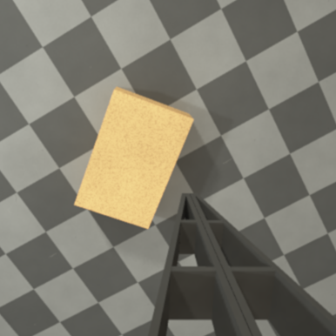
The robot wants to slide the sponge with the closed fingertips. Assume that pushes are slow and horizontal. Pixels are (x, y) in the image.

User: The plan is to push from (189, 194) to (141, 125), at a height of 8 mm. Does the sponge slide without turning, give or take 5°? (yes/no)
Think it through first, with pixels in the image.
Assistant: In the image, it goes mostly up.
The center of mass is at (132, 158).
The push's line passes right of the center of mass.
Pushing up, right of the center of mass, turns it counterclockwise.
Answer: no
